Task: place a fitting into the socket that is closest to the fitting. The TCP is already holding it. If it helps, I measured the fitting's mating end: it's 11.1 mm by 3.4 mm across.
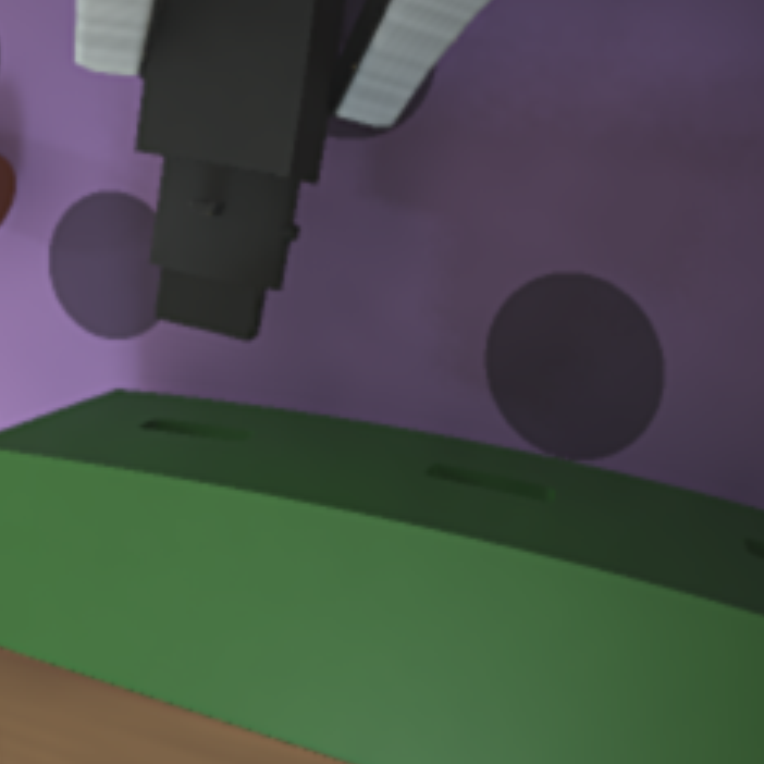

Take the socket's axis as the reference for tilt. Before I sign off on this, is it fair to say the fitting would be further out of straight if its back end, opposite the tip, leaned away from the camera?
No
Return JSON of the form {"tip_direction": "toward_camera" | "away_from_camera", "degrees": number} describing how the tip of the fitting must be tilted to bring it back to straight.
{"tip_direction": "toward_camera", "degrees": 3.1}
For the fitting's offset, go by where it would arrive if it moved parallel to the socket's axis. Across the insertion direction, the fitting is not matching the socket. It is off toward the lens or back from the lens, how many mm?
Back from the lens, 2.8 mm.
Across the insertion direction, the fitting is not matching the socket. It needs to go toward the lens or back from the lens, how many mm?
Toward the lens, 2.8 mm.
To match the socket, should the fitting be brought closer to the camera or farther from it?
Closer
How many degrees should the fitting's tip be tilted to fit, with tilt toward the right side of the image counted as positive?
10.3°
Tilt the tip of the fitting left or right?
Right
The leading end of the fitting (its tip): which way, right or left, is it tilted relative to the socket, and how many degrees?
Left, 10.3°
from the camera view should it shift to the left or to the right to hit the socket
to the left
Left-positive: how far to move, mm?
1.1 mm
